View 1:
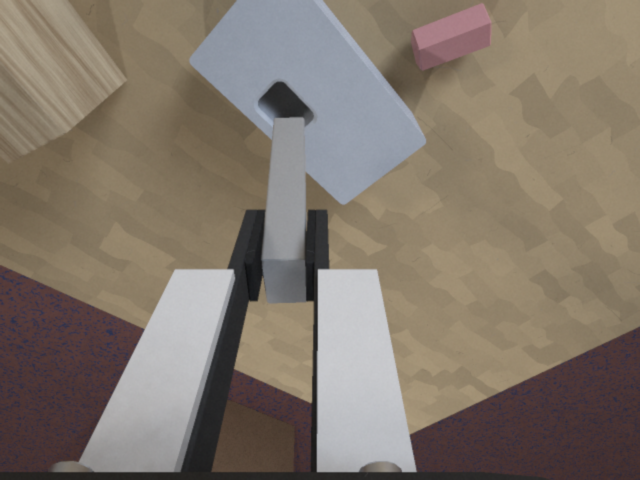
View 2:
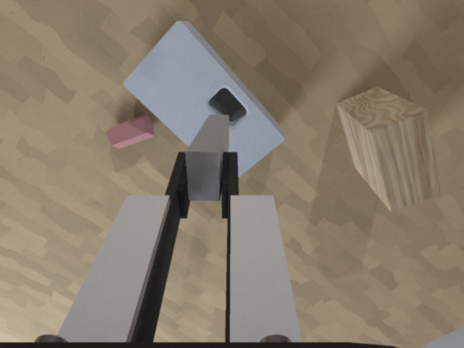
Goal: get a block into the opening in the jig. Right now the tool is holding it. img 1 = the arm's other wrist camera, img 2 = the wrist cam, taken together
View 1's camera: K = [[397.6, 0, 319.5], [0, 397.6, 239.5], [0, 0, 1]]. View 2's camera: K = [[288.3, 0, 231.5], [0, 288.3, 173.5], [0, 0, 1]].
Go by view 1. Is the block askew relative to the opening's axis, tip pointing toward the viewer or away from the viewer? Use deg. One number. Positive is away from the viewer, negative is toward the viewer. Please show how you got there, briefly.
If it were straight, the block would be seen about 25° from end-on
It's seen about 31° from end-on
Its back end leans 31 - 25 = 6° away from the viewer, so its tip points toward the viewer
So: -6

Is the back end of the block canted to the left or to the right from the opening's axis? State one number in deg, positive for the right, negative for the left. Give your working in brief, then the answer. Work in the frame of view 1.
Tip at (290, 139)
50 mm back along its center line: (287, 218)
If it were straight, that would be at (283, 204)
The difference has a component of 5.6 px to the right
At about 3.01 px/mm, that's 5.6 / 3.01 = 1.9 mm
Its back end leans asin(1.9 / 50) = 2° that way, so its tip points to the left
So: 2

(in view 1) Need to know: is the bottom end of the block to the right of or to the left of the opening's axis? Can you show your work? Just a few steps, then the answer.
Tip at (290, 139), opening at (285, 111)
Gap along the axis ≈ 40.8 mm
Pushed straight in, it lands at (293, 104)
Its miss has a component of 6.8 px to the right
Scale that way ≈ 1.98 px/mm
Offset = 6.8 / 1.98 = 3.4 mm
So: right

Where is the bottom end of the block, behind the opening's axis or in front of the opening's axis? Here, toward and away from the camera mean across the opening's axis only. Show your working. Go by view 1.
View 1: tip at (290, 139), opening at (285, 111)
View 2: tip at (219, 130), opening at (227, 108)
Let g be the gap along the axis, d the offset away from view 1's camera, and s the offset to the right in view 1
s ≈ 3.4 mm
In view 1 it looks 10.9 mm out along the axis: 0.36 g + 0.93 d - 0.02 s = 10.9
In view 2 it looks 14.4 mm out along the axis: 0.26 g - 0.97 d - 0.04 s = 14.4
Solving: g = 40.9 mm, d = -4.0 mm
So: in front

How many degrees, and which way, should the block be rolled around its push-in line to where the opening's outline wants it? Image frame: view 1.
43° counterclockwise.

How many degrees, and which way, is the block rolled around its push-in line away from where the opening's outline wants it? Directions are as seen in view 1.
43° clockwise.
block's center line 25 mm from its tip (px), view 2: (215, 141)
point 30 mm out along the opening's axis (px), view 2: (226, 120)
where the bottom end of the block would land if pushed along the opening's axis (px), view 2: (222, 112)
